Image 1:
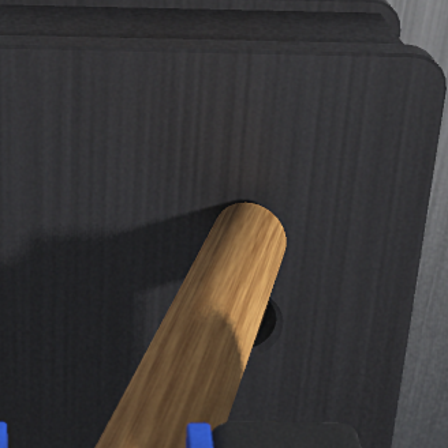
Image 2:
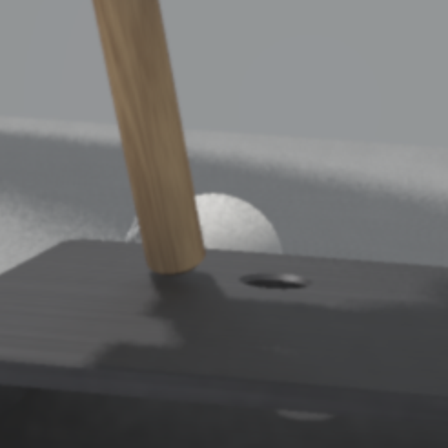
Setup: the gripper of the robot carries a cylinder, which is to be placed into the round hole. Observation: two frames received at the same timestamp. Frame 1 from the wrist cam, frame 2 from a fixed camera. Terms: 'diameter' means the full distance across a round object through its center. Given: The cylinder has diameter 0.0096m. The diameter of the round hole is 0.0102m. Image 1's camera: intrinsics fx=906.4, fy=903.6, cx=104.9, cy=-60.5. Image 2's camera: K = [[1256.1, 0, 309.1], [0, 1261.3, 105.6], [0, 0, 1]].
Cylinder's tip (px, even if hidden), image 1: (251, 233)
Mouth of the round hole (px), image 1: (240, 324)
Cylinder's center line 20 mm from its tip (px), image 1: (216, 312)
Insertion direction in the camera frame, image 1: [0.00, -0.30, 0.95]
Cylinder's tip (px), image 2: (177, 263)
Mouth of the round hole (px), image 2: (275, 281)
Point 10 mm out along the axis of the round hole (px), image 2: (278, 218)
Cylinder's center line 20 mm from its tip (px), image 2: (155, 151)
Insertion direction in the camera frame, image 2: [-0.05, 1.00, 0.07]
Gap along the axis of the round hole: 1.5 mm
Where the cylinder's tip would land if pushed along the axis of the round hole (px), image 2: (177, 273)
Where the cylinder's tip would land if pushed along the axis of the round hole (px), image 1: (249, 226)

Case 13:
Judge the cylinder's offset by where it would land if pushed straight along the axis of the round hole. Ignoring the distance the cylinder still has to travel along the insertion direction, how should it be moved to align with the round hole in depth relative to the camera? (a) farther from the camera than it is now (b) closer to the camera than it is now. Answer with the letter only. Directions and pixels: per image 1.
a

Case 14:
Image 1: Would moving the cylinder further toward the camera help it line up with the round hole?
No

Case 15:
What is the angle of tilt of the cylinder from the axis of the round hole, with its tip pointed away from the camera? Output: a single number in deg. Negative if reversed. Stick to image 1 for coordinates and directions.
13

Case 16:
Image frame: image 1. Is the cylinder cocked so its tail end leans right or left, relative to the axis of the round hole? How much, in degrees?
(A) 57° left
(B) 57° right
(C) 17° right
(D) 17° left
D

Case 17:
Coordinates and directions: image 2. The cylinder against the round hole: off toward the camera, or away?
away

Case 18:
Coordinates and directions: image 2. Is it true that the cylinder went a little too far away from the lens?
Yes

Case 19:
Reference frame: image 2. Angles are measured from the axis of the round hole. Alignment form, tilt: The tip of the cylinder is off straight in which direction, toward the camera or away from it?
The tip is off straight by 19° away from the camera.

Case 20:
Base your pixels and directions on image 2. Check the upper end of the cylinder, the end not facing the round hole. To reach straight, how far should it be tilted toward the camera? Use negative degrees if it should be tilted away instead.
-19°
